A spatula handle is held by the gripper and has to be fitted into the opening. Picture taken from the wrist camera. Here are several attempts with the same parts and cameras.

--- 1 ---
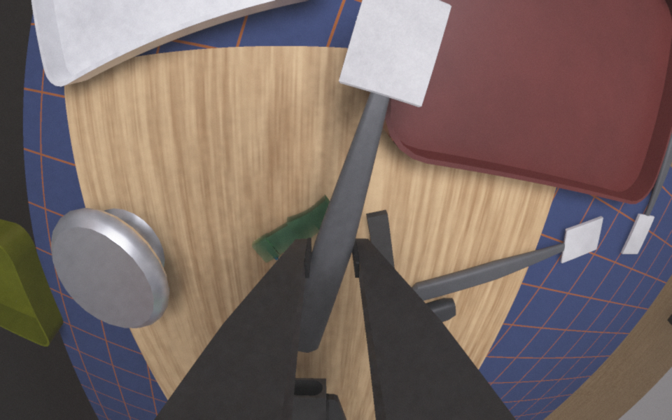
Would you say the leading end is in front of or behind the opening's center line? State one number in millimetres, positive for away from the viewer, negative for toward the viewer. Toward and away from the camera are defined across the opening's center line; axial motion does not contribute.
1.8
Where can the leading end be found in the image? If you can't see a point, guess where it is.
(301, 348)
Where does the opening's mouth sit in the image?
(305, 387)
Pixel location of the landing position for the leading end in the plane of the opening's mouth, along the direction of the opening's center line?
(305, 385)
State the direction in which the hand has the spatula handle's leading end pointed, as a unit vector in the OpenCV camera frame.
[-0.27, 0.89, 0.36]
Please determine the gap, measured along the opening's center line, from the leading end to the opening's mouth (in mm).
31.1 mm

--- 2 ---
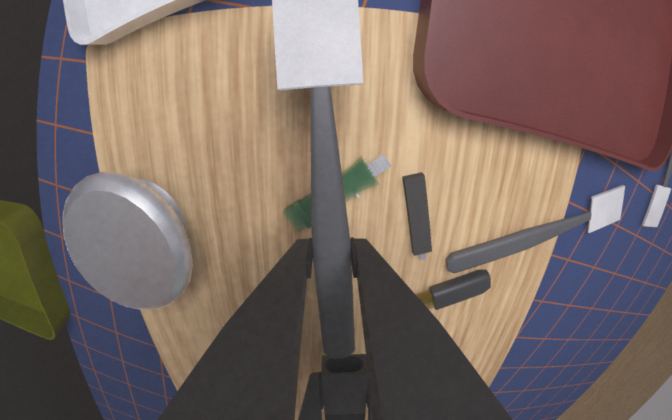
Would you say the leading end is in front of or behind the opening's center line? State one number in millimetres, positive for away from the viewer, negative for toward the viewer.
-0.2
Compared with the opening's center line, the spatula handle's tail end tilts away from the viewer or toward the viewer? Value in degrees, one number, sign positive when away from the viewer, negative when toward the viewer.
1
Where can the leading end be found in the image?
(339, 355)
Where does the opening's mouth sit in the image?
(344, 364)
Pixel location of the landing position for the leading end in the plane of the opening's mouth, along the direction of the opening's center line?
(339, 364)
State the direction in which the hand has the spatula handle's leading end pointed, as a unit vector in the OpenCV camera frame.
[0.06, 0.94, 0.33]
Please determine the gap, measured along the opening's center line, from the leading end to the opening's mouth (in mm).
7.2 mm

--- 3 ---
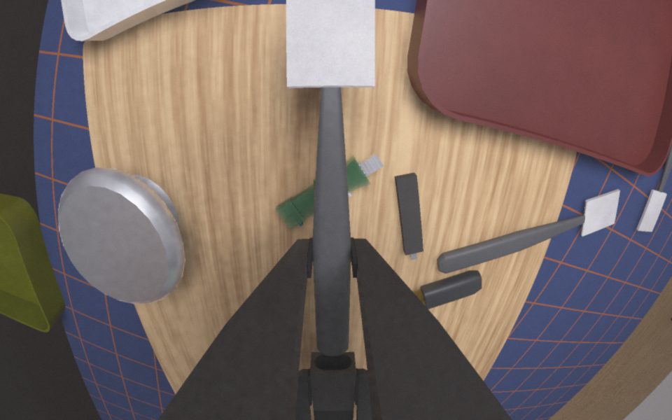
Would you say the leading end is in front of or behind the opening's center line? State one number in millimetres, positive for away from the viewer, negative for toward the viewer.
0.0
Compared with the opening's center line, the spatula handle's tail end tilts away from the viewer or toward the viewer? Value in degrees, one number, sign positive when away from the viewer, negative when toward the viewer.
0
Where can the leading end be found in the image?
(332, 352)
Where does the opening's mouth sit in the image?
(332, 361)
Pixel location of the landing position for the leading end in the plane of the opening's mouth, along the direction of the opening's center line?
(332, 361)
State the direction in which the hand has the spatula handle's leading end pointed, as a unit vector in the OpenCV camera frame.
[0.00, 0.93, 0.37]
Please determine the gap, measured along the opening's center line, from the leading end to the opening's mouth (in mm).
7.1 mm

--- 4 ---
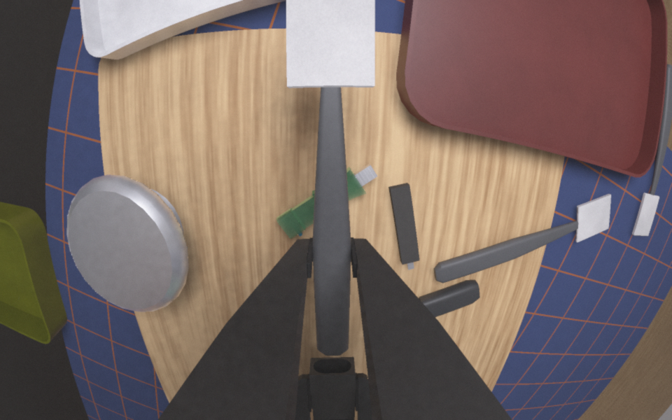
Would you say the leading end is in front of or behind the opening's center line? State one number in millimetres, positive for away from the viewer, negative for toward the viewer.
0.2
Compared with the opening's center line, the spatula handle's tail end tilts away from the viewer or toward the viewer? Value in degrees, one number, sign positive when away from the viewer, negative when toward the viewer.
-7
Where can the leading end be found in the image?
(332, 352)
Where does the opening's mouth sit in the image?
(332, 365)
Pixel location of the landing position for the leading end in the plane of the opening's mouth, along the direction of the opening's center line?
(333, 365)
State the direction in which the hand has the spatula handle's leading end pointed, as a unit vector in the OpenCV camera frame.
[0.00, 0.93, 0.37]
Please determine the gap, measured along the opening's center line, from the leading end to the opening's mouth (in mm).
9.0 mm

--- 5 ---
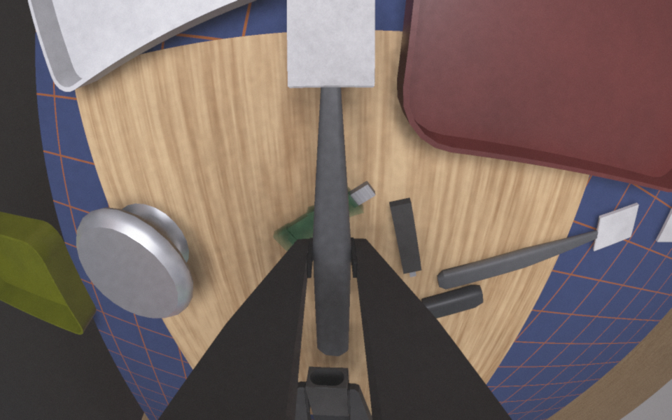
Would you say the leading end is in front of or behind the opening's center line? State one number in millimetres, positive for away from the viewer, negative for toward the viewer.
-3.1
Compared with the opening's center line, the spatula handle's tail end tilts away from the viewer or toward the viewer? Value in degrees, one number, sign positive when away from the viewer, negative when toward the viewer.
6
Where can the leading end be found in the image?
(332, 352)
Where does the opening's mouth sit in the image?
(327, 377)
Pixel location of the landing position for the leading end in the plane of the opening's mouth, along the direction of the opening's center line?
(336, 380)
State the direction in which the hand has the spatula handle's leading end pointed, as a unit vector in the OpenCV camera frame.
[0.00, 0.93, 0.37]
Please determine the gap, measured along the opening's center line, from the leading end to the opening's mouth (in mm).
27.2 mm

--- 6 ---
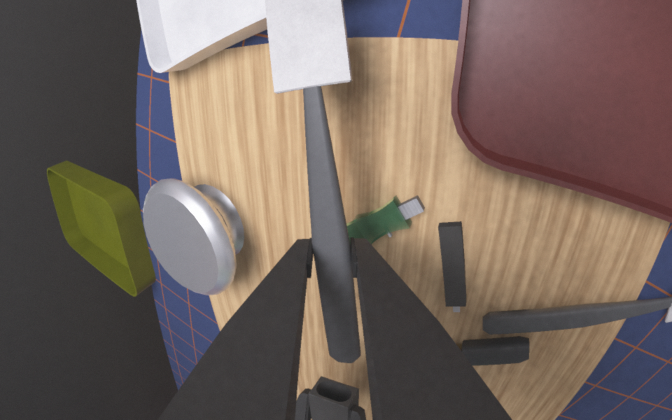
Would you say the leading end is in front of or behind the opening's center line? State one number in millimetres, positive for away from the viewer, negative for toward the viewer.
-0.2
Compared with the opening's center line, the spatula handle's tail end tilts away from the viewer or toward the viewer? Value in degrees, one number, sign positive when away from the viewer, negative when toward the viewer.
5
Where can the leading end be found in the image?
(345, 359)
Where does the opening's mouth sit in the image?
(333, 391)
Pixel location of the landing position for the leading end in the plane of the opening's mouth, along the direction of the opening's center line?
(345, 391)
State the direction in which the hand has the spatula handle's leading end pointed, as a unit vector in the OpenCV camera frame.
[0.11, 0.96, 0.26]
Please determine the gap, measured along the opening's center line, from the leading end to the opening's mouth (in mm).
25.3 mm

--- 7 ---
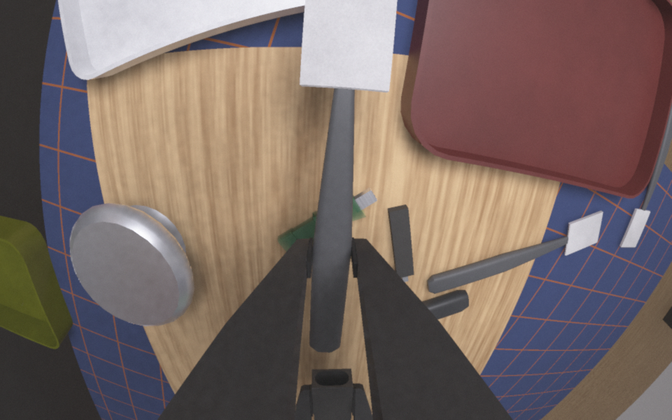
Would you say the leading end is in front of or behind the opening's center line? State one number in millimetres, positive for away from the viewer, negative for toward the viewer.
-3.7
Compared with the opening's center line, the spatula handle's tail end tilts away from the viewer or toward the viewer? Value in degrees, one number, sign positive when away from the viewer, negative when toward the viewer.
-3
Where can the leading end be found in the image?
(324, 349)
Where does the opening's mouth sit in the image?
(332, 378)
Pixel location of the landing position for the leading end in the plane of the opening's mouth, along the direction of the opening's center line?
(325, 383)
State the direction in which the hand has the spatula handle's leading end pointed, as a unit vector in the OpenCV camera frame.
[-0.07, 0.91, 0.41]
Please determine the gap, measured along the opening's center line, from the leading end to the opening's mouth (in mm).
28.3 mm

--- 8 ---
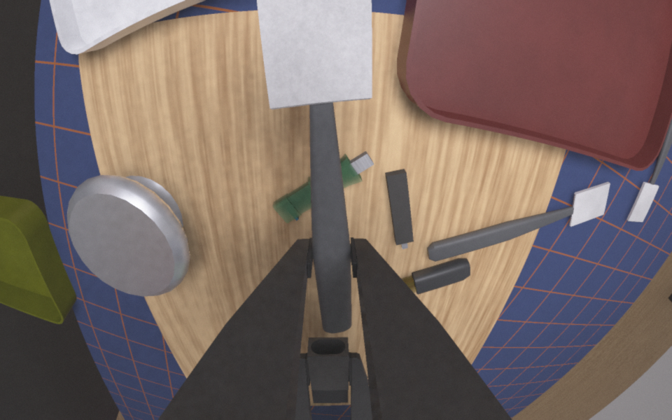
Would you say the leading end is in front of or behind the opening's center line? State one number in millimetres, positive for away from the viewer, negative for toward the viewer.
1.2
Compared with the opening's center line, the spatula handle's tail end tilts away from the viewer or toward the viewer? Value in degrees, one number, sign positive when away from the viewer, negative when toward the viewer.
-11
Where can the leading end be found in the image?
(337, 329)
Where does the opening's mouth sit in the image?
(328, 346)
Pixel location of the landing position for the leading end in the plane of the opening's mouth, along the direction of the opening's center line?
(337, 344)
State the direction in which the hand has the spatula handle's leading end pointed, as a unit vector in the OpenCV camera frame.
[0.04, 0.78, 0.62]
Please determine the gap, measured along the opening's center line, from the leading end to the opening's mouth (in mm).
13.3 mm
